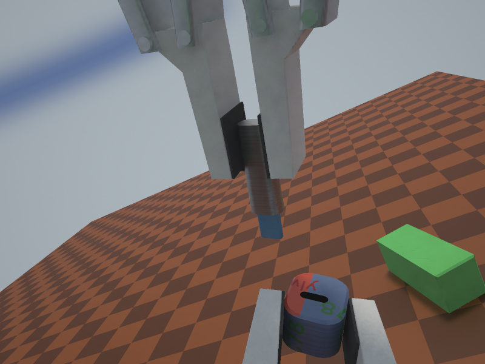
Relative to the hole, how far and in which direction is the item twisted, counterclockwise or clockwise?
It's twisted 5° clockwise.

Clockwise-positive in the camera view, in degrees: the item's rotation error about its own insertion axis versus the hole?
5°

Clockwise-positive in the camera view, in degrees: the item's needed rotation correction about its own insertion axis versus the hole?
-5°

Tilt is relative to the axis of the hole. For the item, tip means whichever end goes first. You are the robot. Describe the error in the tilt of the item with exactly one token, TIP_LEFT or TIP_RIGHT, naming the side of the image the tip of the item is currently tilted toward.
TIP_RIGHT

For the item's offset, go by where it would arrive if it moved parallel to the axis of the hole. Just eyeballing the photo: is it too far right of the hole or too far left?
It's too far left.

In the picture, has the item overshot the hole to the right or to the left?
It has overshot to the left.

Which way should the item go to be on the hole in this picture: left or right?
right

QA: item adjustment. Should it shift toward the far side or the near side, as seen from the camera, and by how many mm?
Near side, 22.1 mm

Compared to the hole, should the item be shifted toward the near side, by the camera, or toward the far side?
Toward the near side, 22.1 mm.

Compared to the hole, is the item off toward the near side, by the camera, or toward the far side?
Toward the far side, 22.1 mm.

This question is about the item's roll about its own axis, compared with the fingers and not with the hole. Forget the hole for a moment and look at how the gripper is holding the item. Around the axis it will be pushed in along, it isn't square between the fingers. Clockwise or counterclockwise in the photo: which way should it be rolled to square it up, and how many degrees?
counterclockwise, 5 degrees
